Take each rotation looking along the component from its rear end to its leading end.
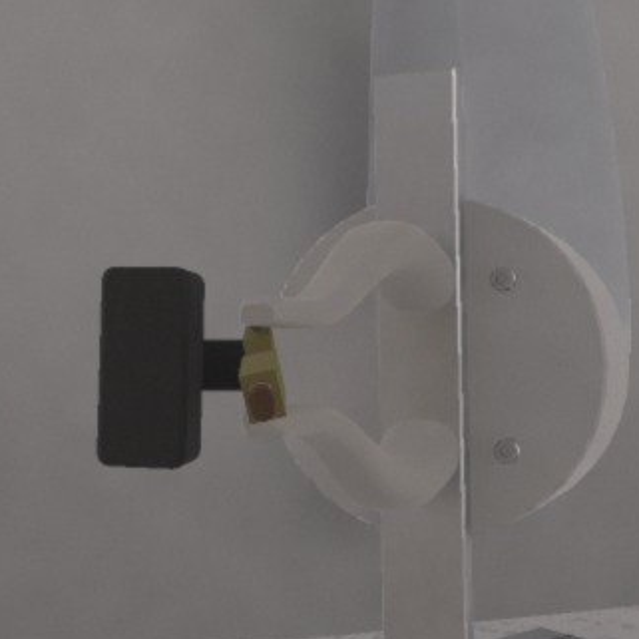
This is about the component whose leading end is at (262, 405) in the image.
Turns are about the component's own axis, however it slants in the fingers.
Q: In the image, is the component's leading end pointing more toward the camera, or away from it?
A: toward
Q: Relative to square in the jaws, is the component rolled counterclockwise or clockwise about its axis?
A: clockwise
